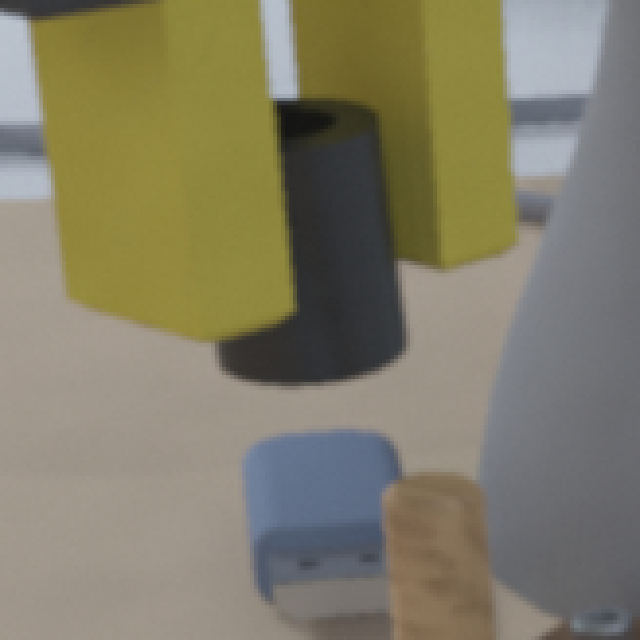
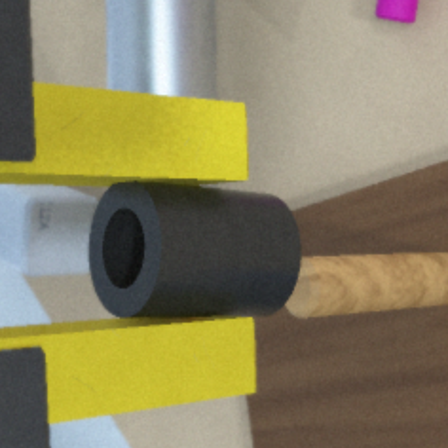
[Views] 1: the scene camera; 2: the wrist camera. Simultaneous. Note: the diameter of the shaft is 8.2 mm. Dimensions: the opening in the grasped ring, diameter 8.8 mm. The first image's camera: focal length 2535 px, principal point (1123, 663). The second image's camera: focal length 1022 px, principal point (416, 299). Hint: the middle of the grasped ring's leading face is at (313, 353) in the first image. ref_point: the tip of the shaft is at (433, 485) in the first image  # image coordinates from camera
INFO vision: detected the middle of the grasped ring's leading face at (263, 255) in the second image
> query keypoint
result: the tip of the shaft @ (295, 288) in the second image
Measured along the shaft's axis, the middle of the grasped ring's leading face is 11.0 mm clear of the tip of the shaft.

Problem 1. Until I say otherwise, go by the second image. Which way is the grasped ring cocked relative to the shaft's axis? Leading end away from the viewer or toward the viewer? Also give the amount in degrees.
0°
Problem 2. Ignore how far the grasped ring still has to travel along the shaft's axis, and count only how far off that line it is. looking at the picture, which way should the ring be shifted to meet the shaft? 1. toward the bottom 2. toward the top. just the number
1
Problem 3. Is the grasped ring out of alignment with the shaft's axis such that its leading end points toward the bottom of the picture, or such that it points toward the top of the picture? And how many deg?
4° down
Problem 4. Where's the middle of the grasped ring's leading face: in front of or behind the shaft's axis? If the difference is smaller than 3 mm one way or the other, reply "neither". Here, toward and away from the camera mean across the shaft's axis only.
in front
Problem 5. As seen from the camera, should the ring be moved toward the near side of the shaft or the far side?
far
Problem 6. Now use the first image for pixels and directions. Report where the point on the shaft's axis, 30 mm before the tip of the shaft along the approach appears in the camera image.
(403, 125)
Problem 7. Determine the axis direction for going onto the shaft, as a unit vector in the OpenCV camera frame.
[-0.04, 0.90, 0.43]
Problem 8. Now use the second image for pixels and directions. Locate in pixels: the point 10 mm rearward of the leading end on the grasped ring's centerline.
(193, 251)
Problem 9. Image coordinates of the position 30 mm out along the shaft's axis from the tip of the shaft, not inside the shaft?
(89, 301)
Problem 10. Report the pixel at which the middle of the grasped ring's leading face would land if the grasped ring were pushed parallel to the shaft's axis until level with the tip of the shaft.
(331, 253)
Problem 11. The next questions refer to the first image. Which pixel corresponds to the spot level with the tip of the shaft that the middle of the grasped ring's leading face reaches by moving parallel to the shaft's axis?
(326, 480)
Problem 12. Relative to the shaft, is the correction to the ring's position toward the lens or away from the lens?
Toward the lens
